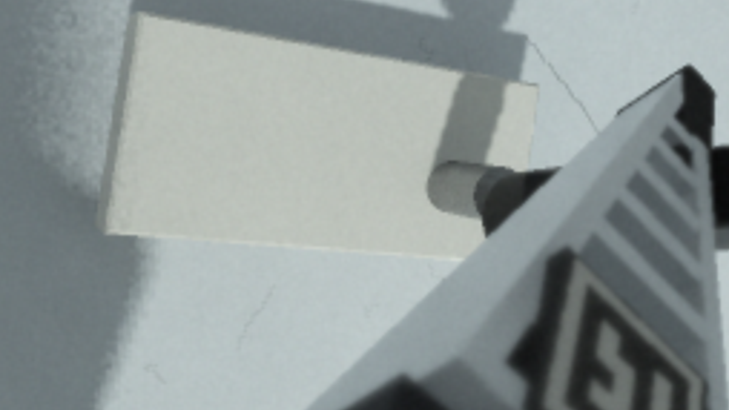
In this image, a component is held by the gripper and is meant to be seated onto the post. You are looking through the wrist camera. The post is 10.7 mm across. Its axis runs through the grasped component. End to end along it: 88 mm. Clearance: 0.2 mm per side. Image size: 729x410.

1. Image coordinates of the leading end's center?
(523, 219)

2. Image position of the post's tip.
(500, 195)

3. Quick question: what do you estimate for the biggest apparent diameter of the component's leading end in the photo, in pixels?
95

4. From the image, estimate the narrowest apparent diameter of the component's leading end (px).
82

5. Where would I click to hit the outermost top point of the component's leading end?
(529, 172)

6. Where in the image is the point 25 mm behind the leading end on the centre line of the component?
(608, 212)

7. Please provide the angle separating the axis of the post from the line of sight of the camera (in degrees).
24.5

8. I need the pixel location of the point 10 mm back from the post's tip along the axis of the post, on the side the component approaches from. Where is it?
(524, 199)

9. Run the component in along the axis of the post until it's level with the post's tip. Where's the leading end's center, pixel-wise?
(487, 211)

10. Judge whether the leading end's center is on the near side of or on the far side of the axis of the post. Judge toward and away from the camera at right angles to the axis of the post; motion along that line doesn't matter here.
Near side

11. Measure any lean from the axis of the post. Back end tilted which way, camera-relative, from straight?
Away from the camera.

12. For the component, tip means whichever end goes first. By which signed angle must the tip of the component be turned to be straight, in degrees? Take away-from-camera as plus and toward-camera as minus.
+5.3°

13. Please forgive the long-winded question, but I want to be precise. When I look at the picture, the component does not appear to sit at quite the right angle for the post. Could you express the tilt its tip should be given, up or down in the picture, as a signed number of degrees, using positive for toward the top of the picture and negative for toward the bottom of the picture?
+8.3°
